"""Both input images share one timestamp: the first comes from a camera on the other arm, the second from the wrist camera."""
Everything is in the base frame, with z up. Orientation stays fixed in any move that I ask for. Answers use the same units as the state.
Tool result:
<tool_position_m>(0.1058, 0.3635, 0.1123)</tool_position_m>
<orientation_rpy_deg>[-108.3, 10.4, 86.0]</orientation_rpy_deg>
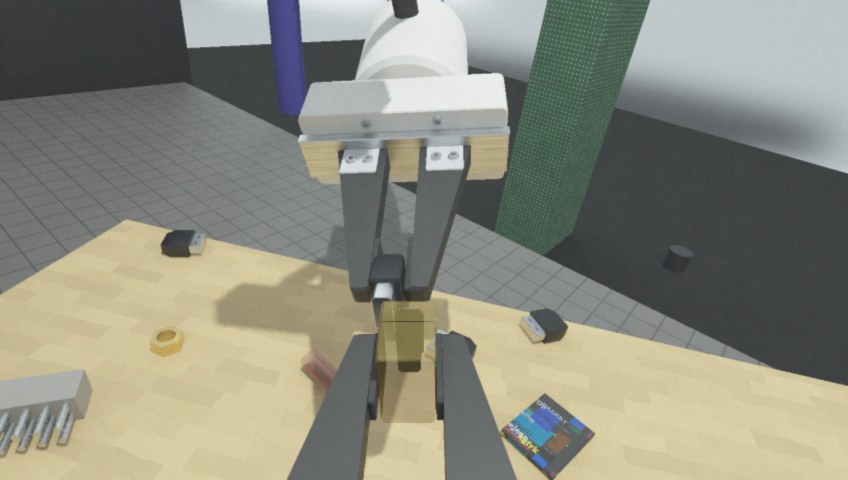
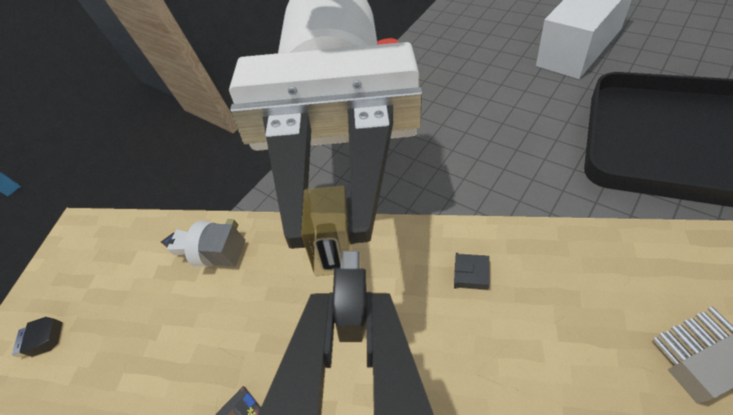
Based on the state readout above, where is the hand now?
(0.1058, 0.3635, 0.1123)
